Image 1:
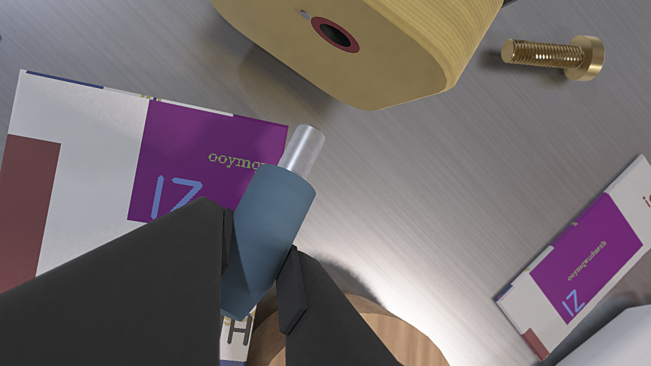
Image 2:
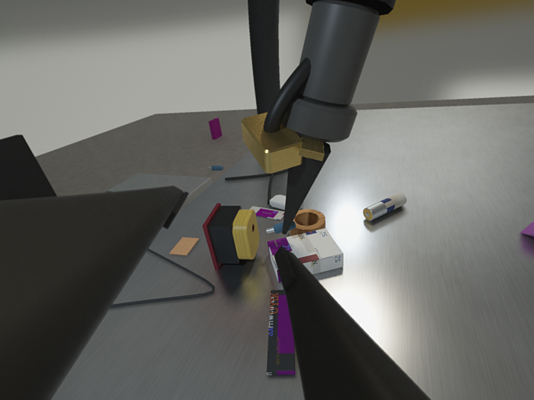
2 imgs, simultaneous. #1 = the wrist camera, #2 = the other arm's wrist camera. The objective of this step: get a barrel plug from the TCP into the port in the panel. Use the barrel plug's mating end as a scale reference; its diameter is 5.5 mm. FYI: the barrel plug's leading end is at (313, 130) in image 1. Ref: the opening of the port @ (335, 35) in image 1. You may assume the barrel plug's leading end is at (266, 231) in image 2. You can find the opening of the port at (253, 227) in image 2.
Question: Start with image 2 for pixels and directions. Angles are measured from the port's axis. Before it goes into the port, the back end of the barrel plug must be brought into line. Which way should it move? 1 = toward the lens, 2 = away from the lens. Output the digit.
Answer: 2
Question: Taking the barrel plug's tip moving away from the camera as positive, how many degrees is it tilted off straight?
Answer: 7.2°
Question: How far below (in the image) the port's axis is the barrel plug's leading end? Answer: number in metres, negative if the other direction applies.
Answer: 0.0038
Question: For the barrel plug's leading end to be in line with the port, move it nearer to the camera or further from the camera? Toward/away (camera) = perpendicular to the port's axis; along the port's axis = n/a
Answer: Nearer
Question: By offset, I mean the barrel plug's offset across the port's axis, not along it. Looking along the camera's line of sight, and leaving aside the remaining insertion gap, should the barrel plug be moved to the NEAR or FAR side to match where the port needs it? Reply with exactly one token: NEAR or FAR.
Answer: NEAR
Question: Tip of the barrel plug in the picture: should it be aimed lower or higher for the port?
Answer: higher
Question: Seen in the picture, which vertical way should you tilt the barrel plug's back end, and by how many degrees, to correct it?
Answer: Down, 13.1°
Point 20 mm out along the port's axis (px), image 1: (269, 138)
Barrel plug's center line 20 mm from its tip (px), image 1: (263, 227)
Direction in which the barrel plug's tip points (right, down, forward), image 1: [0.40, -0.84, 0.36]
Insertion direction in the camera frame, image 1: [0.52, -0.85, 0.13]
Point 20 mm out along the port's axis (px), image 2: (270, 227)
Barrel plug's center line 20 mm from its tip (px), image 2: (282, 227)
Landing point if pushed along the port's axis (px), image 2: (255, 231)
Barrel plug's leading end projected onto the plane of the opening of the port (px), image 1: (350, 70)
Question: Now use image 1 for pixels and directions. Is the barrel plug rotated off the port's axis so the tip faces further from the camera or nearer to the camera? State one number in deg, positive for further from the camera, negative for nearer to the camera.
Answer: 14.3
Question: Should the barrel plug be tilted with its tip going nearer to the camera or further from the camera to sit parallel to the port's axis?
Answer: Nearer
